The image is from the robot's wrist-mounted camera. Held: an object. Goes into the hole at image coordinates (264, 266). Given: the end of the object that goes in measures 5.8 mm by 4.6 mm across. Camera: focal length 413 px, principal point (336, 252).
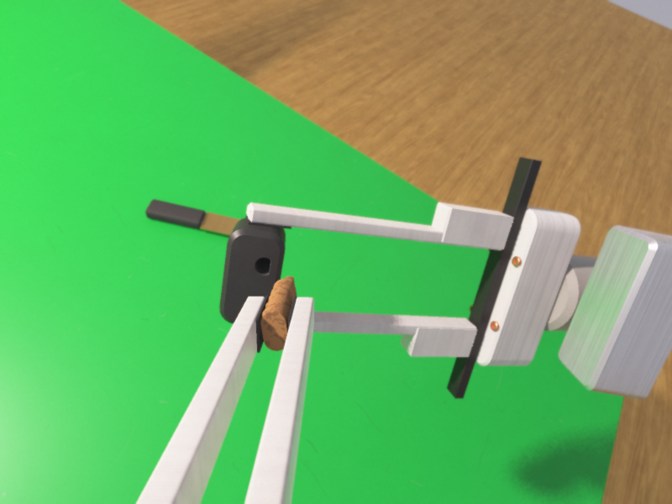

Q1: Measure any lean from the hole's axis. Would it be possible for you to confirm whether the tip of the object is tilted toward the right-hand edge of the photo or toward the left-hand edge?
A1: It is tilted toward the right-hand edge.
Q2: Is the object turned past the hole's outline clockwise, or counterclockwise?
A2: counterclockwise
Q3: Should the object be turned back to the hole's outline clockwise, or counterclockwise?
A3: clockwise
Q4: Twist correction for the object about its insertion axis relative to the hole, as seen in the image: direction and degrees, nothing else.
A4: clockwise 17°
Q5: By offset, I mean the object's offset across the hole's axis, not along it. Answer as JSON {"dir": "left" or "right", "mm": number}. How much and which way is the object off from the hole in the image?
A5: {"dir": "right", "mm": 10.0}
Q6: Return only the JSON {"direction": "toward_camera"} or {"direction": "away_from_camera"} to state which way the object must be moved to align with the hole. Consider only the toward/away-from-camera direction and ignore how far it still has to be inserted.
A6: {"direction": "toward_camera"}
